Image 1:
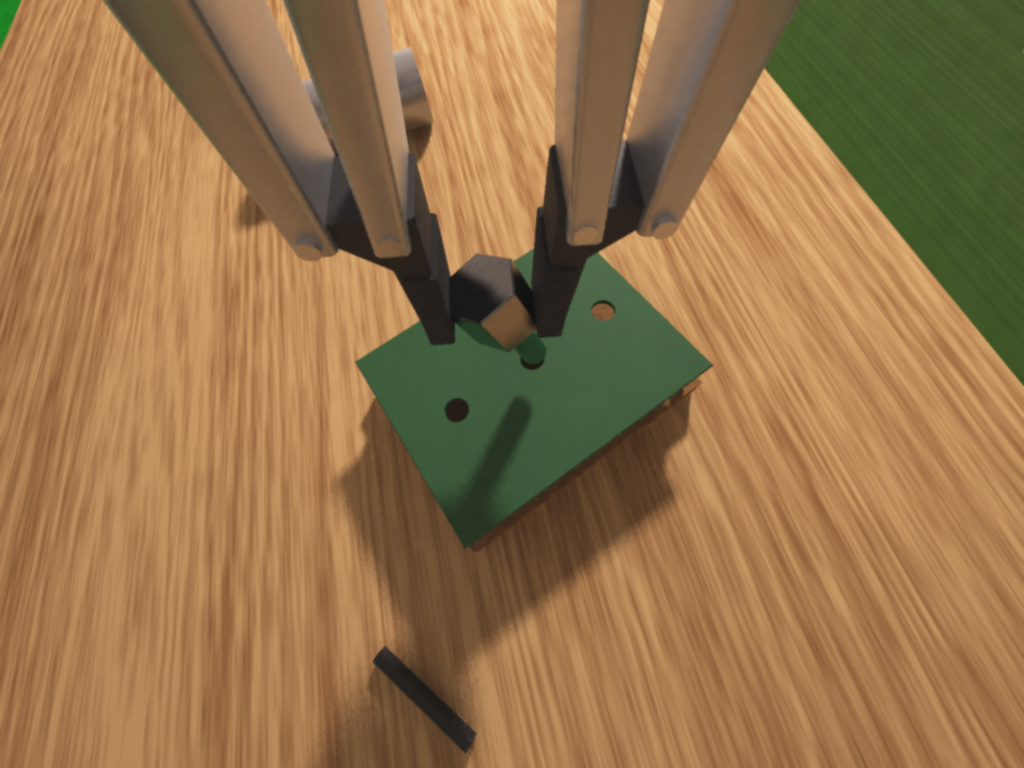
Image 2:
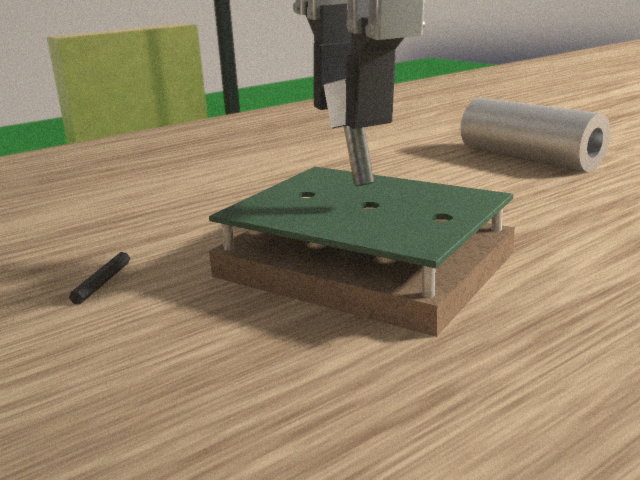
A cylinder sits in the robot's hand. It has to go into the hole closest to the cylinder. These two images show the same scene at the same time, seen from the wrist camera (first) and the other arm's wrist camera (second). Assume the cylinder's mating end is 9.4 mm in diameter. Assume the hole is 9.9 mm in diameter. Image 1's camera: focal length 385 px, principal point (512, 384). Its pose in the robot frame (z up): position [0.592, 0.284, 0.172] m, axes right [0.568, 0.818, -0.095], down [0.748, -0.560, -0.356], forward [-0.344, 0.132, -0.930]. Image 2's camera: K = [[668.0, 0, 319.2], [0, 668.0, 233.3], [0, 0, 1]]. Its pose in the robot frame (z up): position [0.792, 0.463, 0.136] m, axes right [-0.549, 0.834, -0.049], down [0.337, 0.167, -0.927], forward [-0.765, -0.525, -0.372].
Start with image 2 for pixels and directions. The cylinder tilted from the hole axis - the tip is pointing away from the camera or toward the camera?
toward

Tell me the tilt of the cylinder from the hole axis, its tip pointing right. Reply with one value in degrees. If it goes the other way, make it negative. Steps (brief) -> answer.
Tip at (364, 184)
30 mm back along its center line: (352, 119)
If it were straight, that would be at (362, 119)
The difference has a component of 10.0 px left
At about 2.25 px/mm, that's 10.0 / 2.25 = 4.4 mm
Its back end leans asin(4.4 / 30) = 8° that way, so its tip points right
Final answer: 8

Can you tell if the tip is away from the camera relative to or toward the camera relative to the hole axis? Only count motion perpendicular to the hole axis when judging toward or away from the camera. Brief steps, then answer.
Image 2: tip at (364, 184), hole at (369, 205)
Image 1: tip at (535, 353), hole at (532, 358)
Let g be the gap along the axis, d the offset away from image 2's camera, and s the offset to the right in image 2
s ≈ -2.0 mm
In image 2 it looks 9.5 mm out along the axis: 0.94 g + 0.34 d = 9.5
In image 1 it looks 1.3 mm across the axis (right is positive): -0.87 d + 0.5 s = 1.3
Solving: g = 11.1 mm, d = -2.6 mm
Final answer: toward
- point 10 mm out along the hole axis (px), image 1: (531, 347)
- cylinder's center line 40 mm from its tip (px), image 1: (489, 300)
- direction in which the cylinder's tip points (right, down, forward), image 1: [0.37, 0.30, 0.88]
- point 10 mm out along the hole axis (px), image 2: (368, 185)
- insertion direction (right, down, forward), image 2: [0.05, 0.93, 0.37]
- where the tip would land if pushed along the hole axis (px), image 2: (364, 207)
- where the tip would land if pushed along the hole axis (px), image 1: (536, 365)
